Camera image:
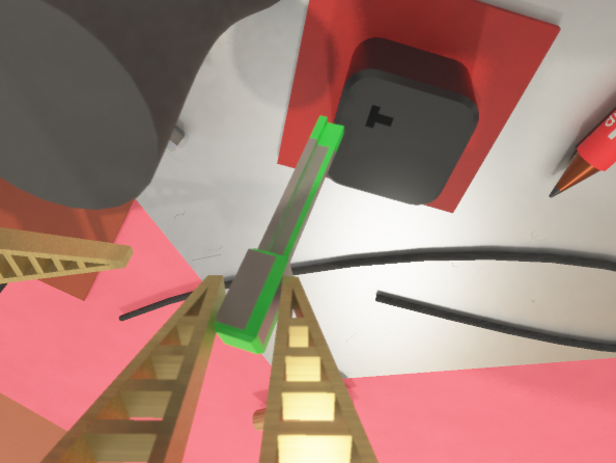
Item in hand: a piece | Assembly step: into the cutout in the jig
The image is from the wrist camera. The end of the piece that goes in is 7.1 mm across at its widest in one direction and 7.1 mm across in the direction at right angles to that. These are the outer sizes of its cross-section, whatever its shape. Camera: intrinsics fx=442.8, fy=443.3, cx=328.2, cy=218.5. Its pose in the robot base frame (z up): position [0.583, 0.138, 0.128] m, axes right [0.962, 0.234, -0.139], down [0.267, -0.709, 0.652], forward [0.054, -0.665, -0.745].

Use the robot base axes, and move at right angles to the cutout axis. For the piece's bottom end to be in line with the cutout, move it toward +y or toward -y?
+y
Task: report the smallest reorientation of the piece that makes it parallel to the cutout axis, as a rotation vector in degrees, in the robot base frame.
[-18, 7, 0]
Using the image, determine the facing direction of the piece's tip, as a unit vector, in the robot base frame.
[0.11, 0.30, -0.95]
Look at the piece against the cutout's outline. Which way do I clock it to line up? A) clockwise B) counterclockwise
A
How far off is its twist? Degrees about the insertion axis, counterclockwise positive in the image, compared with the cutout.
+13
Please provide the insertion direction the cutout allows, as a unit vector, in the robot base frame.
[0.00, 0.00, -1.00]
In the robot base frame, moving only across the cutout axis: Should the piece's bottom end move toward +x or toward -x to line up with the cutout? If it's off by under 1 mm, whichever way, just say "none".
+x
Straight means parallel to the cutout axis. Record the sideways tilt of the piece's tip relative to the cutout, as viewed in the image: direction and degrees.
Right, 8°
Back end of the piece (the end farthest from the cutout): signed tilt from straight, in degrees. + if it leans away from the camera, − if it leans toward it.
17°
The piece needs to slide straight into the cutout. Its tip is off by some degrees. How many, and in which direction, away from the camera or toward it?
17 degrees, toward the camera.
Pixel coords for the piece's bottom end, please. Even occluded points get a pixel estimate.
[332, 126]
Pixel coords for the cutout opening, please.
[380, 119]
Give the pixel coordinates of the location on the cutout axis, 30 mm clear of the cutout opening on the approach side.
[374, 176]
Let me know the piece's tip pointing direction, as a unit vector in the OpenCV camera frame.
[0.31, -0.80, 0.51]
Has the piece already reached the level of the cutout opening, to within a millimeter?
no
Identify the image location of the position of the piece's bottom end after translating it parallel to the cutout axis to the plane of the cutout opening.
[336, 110]
